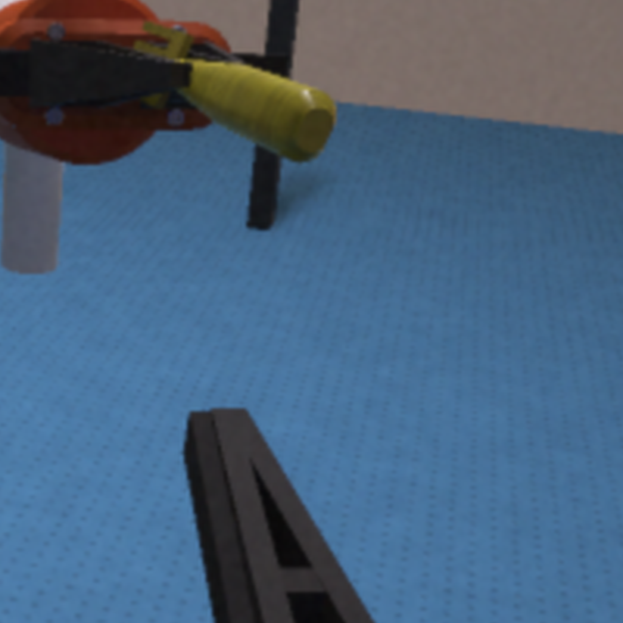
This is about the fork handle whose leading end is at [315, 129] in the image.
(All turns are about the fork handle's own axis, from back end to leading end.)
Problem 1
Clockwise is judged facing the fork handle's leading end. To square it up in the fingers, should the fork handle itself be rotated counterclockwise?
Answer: Yes
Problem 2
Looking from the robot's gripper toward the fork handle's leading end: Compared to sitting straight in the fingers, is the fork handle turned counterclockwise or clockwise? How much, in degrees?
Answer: 20.8° counterclockwise
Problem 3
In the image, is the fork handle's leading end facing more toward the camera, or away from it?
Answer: Toward
